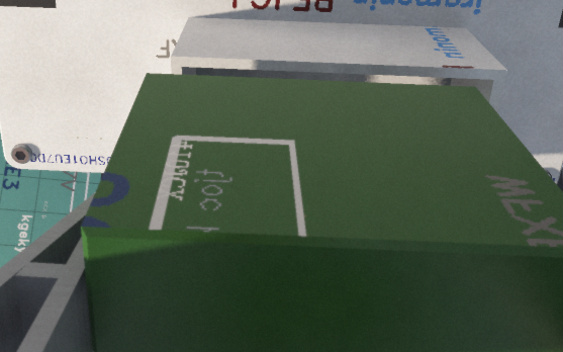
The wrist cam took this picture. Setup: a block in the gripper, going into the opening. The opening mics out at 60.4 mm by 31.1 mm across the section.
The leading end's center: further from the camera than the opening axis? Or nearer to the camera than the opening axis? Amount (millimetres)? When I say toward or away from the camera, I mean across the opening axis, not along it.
Nearer, 4.6 mm
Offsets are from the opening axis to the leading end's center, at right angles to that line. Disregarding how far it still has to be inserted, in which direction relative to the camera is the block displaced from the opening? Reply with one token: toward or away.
toward
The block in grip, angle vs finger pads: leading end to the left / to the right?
Left
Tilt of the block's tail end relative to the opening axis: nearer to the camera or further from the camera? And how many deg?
Further, 1.3°
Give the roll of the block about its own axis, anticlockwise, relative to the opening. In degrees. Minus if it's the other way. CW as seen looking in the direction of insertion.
-0.7
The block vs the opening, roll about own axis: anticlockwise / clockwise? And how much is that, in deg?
Clockwise, 0.7°
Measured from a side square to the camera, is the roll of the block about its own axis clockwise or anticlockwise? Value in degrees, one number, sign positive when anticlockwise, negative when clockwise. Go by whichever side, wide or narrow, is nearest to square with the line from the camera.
-12.0
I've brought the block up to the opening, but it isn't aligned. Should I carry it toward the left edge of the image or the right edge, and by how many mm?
The right edge, 5.1 mm
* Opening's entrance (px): (329, 143)
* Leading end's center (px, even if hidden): (303, 149)
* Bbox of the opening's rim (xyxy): [181, 66, 493, 214]
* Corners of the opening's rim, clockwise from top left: (181, 66), (493, 79), (464, 214), (183, 200)
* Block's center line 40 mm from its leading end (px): (327, 304)
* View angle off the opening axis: 28.7°
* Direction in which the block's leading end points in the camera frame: [0.02, -0.43, 0.90]
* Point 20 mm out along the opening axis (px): (339, 198)
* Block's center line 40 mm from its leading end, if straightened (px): (318, 300)
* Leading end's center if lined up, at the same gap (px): (333, 166)
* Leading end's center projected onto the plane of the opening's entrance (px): (301, 127)
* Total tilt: 1.9°
